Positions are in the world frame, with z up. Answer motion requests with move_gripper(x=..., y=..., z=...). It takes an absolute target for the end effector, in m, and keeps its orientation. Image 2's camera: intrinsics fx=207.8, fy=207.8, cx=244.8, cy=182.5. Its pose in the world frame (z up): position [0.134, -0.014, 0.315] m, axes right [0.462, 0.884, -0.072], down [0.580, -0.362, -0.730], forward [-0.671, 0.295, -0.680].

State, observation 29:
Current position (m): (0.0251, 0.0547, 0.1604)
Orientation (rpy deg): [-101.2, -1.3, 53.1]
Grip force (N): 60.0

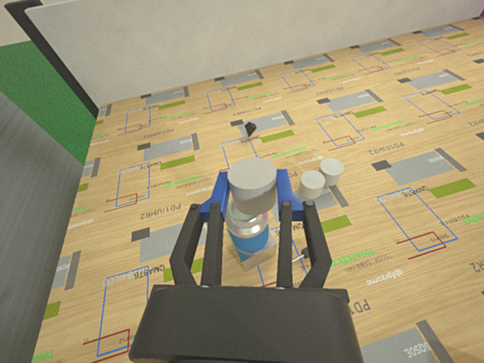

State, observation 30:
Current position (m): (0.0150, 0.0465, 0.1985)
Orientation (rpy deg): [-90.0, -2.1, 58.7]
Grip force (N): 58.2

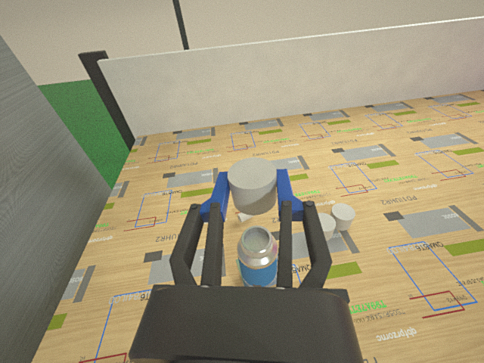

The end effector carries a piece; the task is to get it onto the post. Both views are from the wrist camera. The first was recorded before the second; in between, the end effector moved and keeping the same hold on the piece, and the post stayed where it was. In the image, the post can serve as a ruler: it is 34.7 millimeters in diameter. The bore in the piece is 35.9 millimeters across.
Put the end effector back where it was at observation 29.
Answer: move_gripper(x=0.0251, y=0.0547, z=0.1604)
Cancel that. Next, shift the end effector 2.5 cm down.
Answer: move_gripper(x=0.0150, y=0.0465, z=0.1735)
